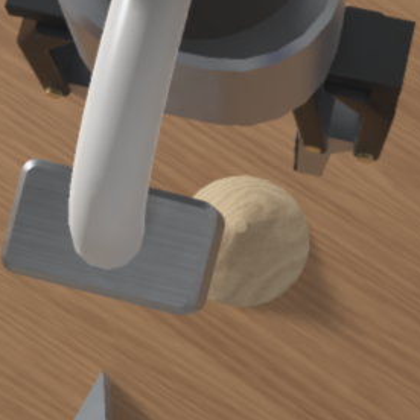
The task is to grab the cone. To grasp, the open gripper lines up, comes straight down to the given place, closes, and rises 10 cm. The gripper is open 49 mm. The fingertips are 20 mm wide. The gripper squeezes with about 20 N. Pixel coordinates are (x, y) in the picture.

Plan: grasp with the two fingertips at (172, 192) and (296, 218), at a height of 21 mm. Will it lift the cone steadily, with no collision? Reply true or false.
false
